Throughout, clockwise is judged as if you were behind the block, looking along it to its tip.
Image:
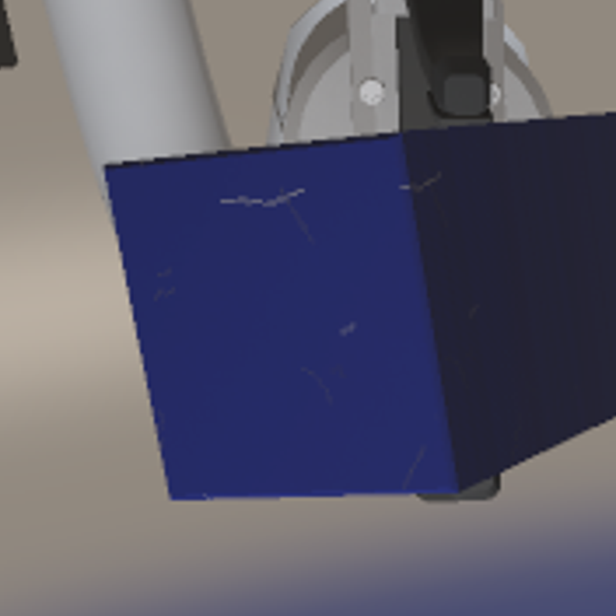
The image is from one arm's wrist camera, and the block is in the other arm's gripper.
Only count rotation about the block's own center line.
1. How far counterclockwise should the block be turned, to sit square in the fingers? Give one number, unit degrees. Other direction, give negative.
11
